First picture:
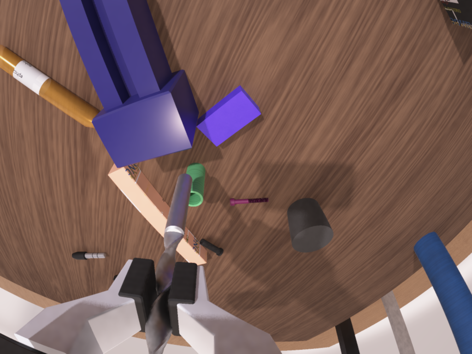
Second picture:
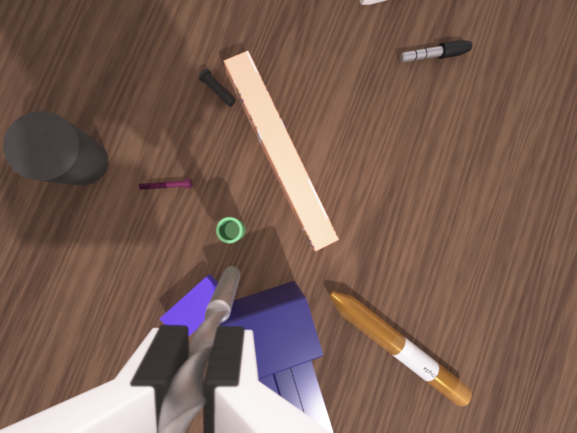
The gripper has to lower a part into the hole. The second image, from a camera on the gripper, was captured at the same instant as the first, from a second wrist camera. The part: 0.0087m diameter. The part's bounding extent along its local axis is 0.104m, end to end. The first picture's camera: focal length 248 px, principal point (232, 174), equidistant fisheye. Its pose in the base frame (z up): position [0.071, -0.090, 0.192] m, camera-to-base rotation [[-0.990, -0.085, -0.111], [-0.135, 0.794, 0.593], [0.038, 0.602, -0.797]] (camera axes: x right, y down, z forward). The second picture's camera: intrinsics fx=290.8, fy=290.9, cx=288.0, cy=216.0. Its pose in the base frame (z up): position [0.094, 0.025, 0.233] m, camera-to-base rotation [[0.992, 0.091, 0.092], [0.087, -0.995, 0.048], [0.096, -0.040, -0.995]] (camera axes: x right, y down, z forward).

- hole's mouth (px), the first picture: (192, 198)
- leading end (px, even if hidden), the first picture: (185, 179)
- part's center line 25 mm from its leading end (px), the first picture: (179, 204)
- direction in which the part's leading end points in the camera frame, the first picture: [-0.06, -0.49, 0.87]
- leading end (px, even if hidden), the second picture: (232, 273)
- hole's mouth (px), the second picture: (229, 230)
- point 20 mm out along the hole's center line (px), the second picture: (224, 230)
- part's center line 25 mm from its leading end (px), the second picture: (225, 291)
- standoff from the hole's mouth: 7.6 mm
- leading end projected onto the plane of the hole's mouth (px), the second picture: (233, 271)
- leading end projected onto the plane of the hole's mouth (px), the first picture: (186, 171)
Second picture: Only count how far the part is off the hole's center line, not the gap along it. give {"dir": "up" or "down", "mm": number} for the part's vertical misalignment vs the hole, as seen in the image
{"dir": "down", "mm": 22.5}
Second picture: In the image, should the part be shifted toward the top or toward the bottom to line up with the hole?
Toward the top
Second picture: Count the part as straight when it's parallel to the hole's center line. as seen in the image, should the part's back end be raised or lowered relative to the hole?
it should be raised.
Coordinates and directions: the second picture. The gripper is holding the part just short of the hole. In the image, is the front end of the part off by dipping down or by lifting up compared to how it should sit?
up
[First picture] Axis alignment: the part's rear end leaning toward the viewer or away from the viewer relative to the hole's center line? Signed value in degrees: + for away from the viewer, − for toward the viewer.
-8
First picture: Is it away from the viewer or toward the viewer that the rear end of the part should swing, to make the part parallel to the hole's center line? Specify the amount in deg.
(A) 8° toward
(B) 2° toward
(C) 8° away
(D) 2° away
C
